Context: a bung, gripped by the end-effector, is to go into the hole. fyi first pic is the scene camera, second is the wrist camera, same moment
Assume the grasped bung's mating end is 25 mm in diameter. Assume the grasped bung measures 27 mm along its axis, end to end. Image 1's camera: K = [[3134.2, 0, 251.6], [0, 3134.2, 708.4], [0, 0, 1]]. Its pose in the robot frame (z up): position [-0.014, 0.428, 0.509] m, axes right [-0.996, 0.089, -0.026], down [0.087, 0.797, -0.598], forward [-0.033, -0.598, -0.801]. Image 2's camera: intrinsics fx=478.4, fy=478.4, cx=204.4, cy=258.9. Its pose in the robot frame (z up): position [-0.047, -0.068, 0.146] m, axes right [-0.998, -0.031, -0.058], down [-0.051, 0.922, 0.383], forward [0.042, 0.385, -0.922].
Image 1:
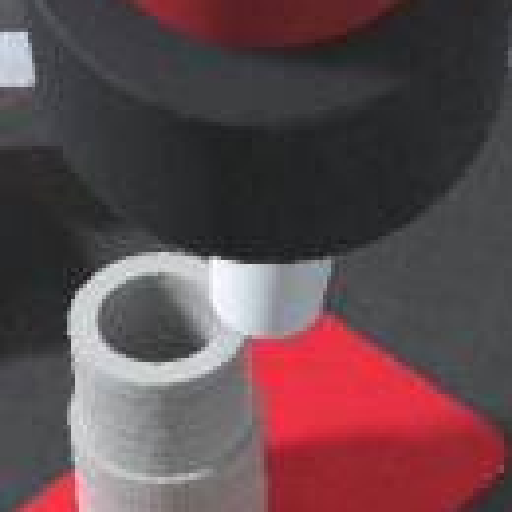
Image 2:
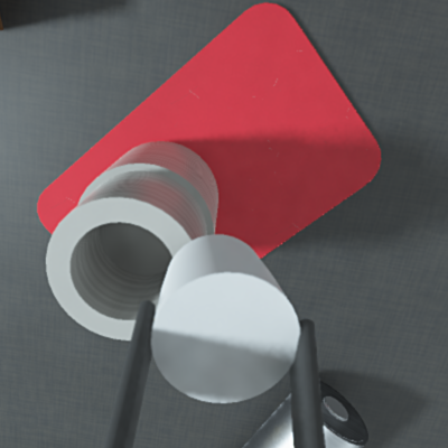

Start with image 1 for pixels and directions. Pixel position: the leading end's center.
[266, 299]
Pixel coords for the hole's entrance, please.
[159, 317]
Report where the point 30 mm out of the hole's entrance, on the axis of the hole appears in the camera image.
[151, 211]
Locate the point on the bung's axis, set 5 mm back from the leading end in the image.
[268, 281]
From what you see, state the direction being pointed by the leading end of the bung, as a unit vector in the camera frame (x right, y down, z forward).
[-0.08, 0.63, 0.77]
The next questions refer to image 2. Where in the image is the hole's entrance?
[123, 273]
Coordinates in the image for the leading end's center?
[215, 280]
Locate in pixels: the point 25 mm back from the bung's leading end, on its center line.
[224, 335]
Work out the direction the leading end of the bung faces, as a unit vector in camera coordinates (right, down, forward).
[-0.05, -0.36, 0.93]
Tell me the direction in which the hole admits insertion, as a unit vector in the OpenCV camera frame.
[0.06, -0.38, 0.92]
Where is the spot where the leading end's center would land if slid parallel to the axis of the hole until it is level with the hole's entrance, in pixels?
[215, 276]
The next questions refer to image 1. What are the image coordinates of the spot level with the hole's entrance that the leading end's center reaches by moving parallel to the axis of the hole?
[266, 307]
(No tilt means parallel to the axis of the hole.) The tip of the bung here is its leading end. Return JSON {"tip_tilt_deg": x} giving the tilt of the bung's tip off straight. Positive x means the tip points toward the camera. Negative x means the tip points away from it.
{"tip_tilt_deg": 2}
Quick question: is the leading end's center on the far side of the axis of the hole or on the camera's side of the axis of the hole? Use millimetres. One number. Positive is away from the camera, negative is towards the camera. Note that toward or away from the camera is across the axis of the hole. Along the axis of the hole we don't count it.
1
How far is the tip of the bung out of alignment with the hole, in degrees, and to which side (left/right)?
6 degrees, left
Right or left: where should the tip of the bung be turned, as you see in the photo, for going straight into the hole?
right
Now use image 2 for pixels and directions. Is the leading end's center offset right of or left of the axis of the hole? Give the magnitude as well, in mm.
right, 21 mm
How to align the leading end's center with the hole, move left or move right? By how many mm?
left, 21 mm
